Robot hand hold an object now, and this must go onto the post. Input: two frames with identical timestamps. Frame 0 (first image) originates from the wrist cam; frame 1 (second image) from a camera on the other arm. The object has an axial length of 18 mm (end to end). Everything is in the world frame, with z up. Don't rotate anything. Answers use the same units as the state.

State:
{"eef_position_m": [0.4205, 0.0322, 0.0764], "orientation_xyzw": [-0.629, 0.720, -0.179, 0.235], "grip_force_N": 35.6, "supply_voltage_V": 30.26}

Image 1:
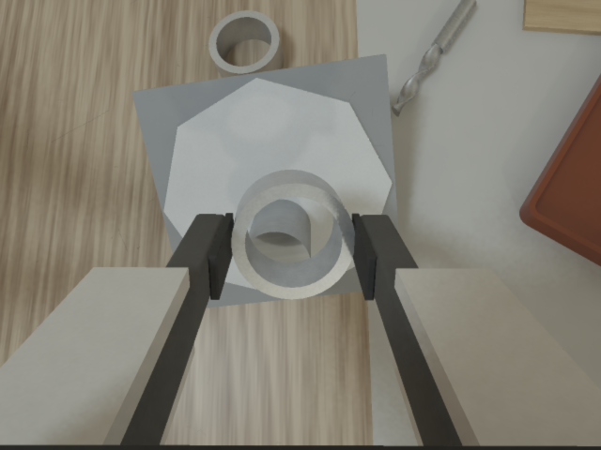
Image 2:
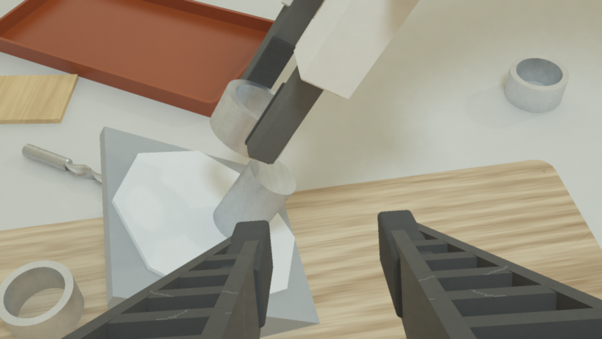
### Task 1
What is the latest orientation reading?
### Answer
[-0.629, 0.720, -0.179, 0.235]
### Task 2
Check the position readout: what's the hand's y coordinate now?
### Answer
0.0322
